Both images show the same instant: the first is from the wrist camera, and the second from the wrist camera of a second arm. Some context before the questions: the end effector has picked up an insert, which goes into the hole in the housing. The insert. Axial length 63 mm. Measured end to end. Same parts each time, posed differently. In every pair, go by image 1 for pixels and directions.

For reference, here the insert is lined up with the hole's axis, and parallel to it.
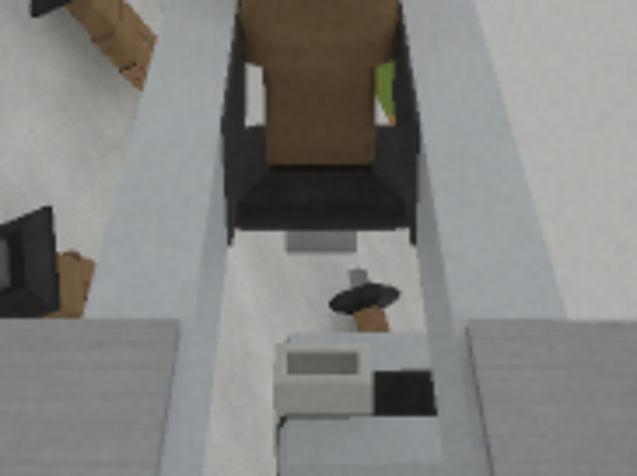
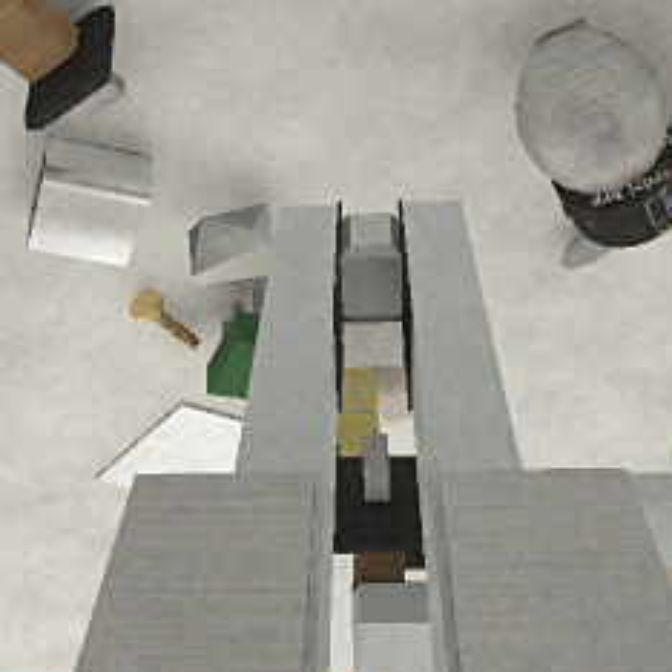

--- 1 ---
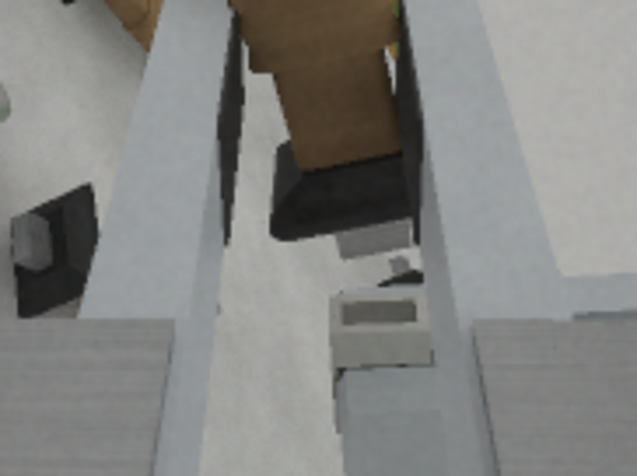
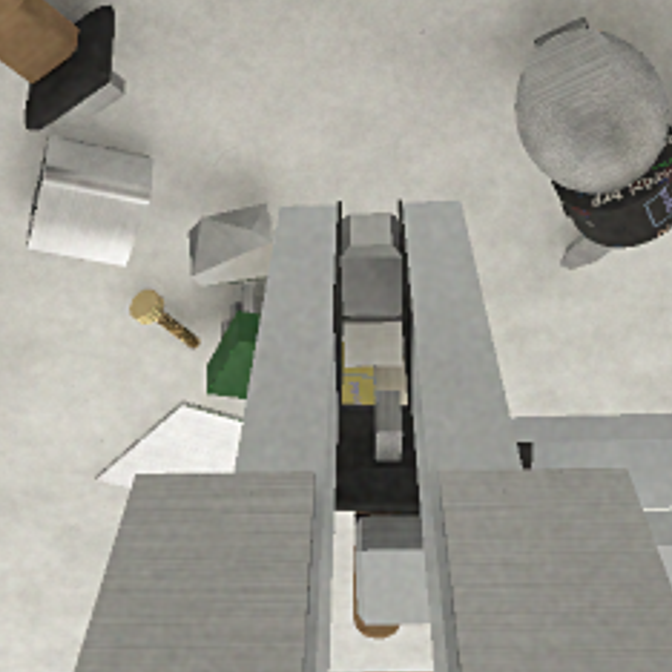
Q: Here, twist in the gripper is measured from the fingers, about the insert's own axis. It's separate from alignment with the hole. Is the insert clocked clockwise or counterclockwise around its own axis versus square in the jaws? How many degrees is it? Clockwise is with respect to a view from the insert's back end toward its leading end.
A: 0.6 deg clockwise
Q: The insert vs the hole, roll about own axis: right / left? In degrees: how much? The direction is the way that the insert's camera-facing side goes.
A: 0.1 deg left
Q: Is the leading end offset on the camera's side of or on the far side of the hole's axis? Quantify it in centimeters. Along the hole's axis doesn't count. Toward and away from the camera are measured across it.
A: 0.28 cm to the camera's side
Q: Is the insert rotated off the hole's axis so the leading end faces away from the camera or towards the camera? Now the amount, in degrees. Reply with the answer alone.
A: 3.0 deg towards
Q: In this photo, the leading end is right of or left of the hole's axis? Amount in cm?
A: 0.00 cm
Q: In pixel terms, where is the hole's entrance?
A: x=378, y=312
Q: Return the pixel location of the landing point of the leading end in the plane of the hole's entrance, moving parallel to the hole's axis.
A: x=379, y=322

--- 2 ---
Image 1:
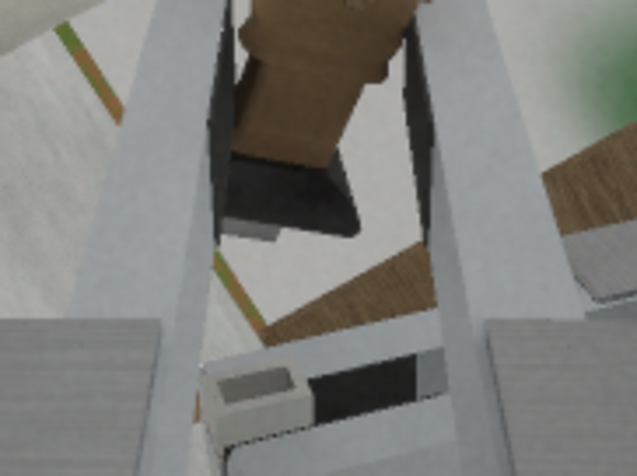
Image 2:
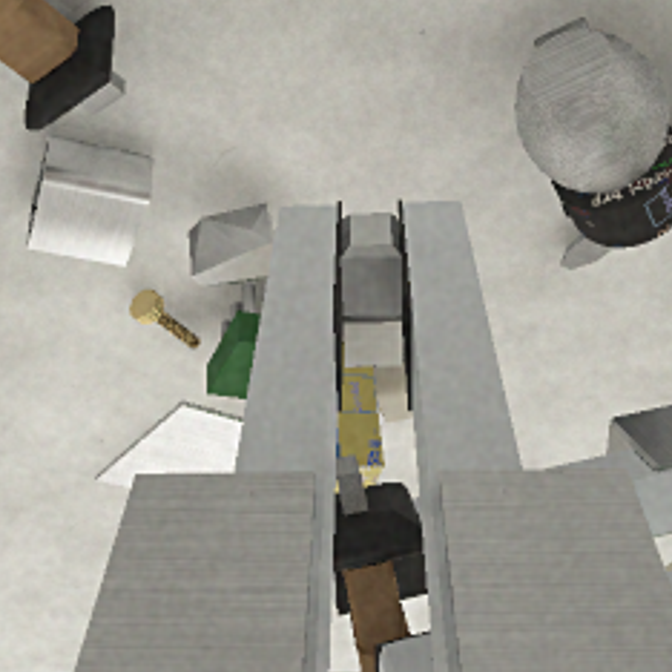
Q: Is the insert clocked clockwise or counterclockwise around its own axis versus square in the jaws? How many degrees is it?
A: 10.2 deg counterclockwise
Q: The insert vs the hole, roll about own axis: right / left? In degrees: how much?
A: 7.4 deg left
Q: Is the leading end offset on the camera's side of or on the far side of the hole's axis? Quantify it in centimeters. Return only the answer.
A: 0.61 cm to the far side
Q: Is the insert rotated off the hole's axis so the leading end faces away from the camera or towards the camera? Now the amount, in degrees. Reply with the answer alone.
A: 5.4 deg away
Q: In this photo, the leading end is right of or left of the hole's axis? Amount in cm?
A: 0.15 cm left
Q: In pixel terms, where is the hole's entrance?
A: x=256, y=384
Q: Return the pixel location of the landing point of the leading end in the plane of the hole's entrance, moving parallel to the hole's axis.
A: x=246, y=361

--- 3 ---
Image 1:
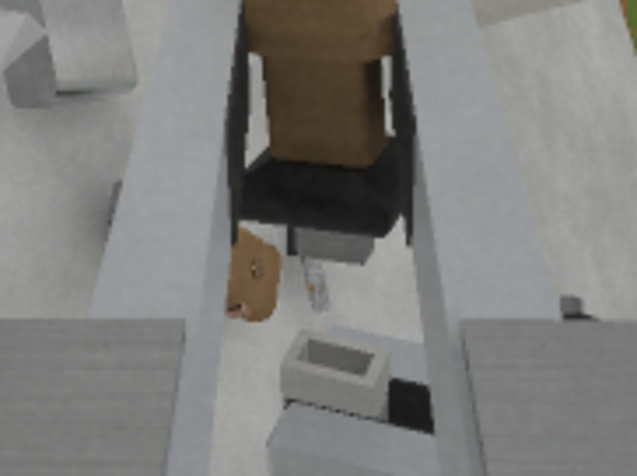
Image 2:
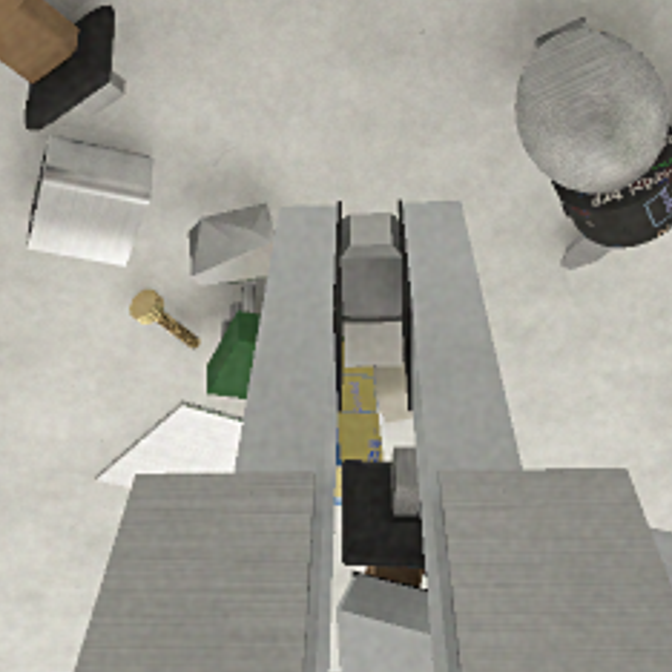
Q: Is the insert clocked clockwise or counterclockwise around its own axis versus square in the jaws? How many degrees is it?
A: 21.0 deg clockwise
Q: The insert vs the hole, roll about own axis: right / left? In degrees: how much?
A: 1.2 deg left
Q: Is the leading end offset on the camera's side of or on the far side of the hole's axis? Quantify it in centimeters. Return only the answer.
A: 0.67 cm to the camera's side
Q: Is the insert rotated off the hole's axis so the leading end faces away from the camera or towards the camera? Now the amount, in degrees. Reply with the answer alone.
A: 6.6 deg towards
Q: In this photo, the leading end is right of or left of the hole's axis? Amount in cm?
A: 0.02 cm right
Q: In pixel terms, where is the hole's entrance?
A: x=335, y=357
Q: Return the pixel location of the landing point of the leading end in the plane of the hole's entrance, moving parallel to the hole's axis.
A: x=336, y=383
